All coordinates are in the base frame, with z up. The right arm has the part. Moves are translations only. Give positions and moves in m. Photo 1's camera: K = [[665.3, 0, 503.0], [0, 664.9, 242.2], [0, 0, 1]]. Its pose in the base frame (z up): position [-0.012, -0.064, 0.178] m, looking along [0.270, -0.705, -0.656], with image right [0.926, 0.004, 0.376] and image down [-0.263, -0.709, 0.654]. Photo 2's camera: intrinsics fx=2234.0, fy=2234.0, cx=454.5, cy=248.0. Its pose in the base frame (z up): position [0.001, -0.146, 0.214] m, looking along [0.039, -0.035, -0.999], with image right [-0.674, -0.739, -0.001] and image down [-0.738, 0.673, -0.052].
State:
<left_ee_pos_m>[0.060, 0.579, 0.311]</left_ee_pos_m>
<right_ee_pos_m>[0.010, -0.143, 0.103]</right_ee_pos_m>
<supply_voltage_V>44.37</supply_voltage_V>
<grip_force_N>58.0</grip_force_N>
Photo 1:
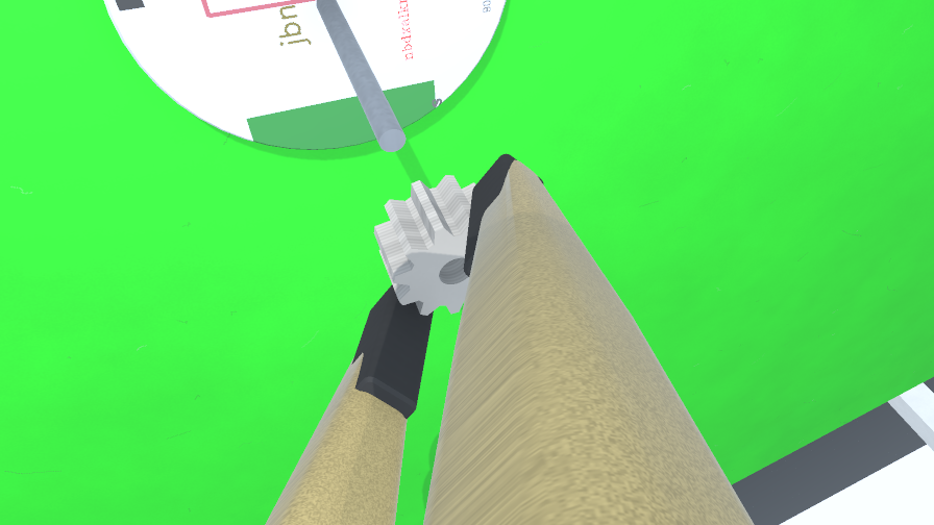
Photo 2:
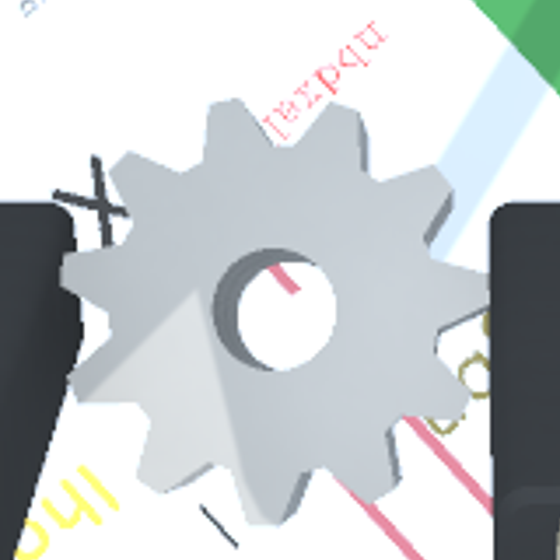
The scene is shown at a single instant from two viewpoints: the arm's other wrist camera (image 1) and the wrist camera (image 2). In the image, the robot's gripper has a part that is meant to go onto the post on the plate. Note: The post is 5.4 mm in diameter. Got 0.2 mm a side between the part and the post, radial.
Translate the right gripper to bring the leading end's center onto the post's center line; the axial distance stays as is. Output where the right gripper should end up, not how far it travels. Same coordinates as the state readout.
[0.010, -0.143, 0.103]
